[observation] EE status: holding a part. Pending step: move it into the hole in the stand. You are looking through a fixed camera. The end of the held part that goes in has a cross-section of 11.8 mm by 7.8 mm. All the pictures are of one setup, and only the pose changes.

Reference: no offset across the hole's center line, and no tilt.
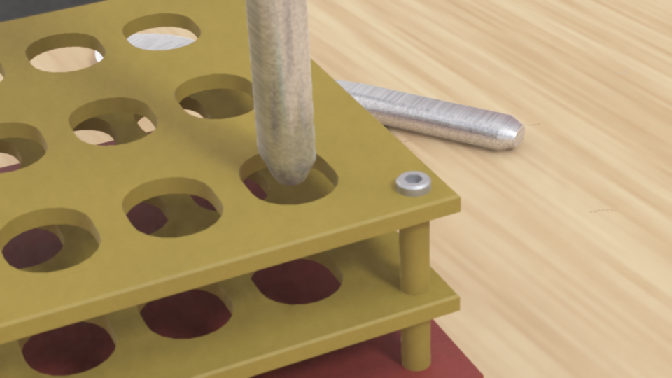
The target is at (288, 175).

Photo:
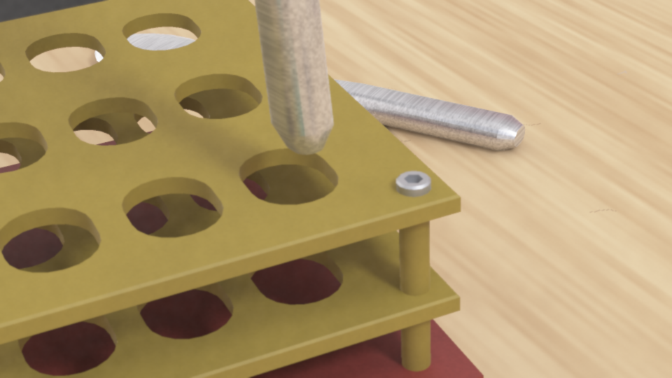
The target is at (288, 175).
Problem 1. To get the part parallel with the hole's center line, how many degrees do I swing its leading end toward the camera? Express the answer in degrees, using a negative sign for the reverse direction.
-6.1
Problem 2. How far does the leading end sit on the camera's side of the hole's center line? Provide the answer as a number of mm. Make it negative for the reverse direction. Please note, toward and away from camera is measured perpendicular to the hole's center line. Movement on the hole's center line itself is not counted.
5.6
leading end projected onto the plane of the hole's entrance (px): (308, 192)

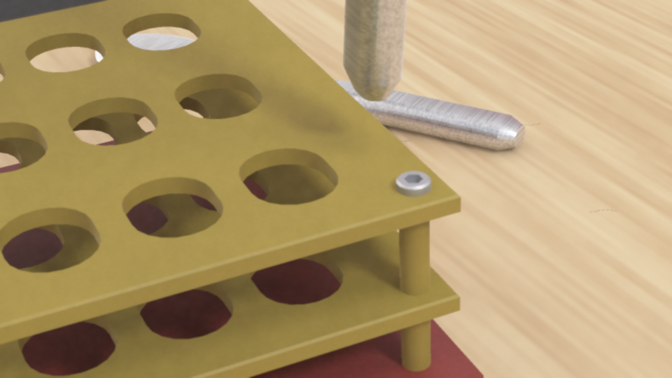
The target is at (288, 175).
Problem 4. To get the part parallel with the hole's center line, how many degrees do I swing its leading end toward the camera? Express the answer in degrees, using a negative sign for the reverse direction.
2.7
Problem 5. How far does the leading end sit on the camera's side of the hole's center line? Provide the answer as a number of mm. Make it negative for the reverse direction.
-8.3
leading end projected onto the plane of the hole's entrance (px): (372, 146)

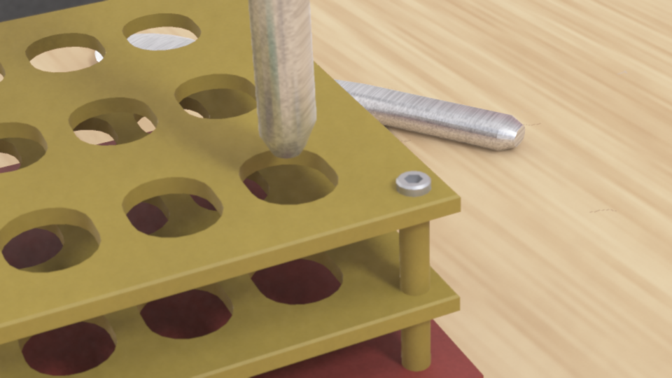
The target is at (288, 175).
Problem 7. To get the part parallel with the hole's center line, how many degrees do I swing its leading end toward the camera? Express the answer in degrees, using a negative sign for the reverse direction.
0.0
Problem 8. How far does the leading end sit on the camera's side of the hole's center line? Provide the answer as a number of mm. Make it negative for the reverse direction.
-0.1
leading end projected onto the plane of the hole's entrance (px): (291, 175)

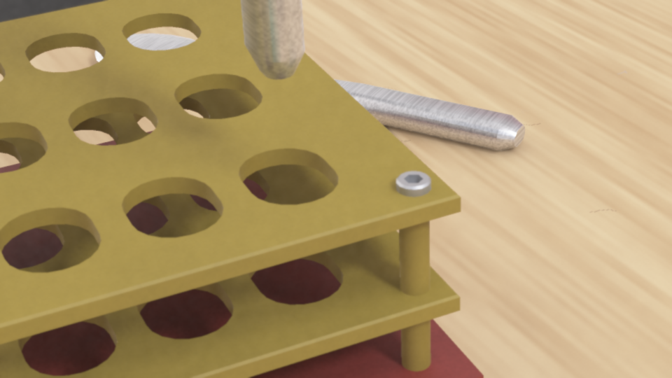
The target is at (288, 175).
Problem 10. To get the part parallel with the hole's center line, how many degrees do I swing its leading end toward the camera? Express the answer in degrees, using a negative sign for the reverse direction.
-0.2
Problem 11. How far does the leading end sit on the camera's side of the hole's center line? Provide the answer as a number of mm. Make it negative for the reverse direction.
-1.3
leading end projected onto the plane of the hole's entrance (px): (283, 171)
